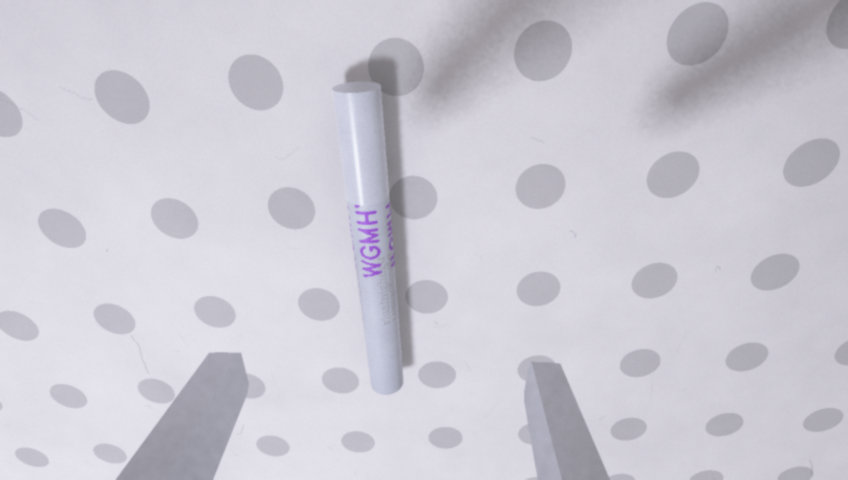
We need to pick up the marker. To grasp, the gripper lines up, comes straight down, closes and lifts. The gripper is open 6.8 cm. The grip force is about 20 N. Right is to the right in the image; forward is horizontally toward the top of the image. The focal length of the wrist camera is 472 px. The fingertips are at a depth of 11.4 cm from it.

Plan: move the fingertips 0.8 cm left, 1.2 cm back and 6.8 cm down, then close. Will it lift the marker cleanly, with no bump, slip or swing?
No

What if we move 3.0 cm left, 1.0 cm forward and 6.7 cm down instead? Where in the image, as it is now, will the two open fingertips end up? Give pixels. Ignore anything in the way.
(222, 206) and (414, 211)

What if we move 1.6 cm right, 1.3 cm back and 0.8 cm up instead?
(307, 432) and (591, 442)

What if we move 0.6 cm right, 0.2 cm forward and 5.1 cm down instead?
(314, 249) and (519, 255)

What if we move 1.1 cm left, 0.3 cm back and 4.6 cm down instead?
(263, 269) and (469, 275)

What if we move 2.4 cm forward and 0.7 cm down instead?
(234, 270) and (533, 279)

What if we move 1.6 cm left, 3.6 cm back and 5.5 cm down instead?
(273, 327) and (451, 332)
